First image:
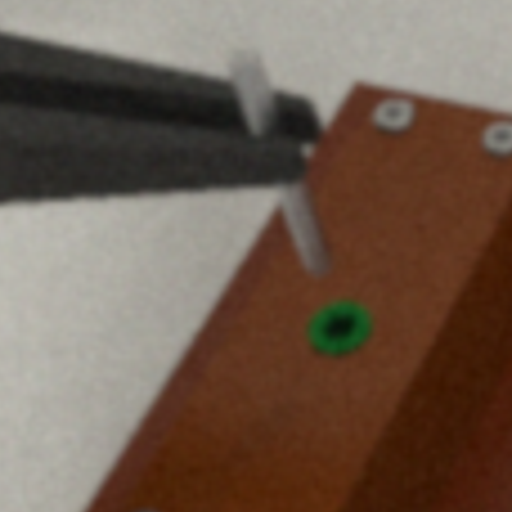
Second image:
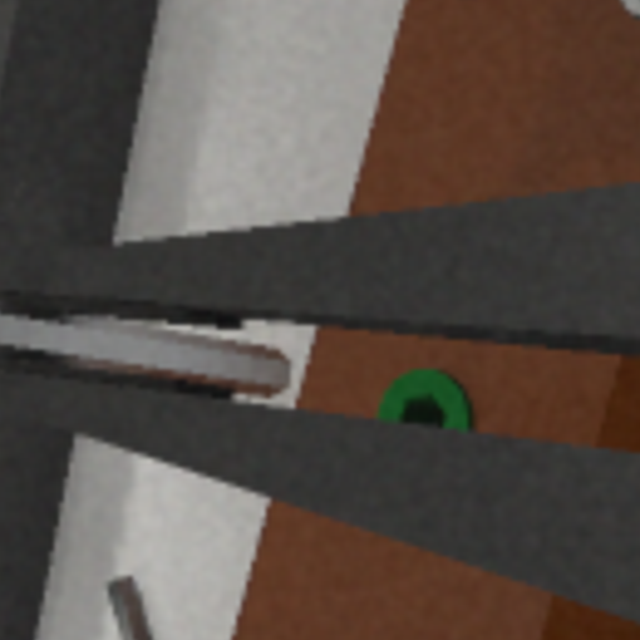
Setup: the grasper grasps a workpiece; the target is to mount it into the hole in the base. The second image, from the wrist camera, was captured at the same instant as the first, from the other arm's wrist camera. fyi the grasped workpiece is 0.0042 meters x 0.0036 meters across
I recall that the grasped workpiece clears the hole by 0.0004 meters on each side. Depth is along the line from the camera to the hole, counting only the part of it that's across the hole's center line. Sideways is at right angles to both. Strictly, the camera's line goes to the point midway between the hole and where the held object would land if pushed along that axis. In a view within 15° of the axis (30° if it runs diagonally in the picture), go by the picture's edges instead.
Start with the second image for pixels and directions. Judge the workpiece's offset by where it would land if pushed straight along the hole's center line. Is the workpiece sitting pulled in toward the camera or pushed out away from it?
Pushed out away from the camera, 2.3 mm.

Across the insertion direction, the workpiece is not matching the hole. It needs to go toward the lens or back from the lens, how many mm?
Toward the lens, 2.3 mm.

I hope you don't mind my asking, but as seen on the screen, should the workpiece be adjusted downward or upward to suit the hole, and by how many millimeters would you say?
Downward, 2.2 mm
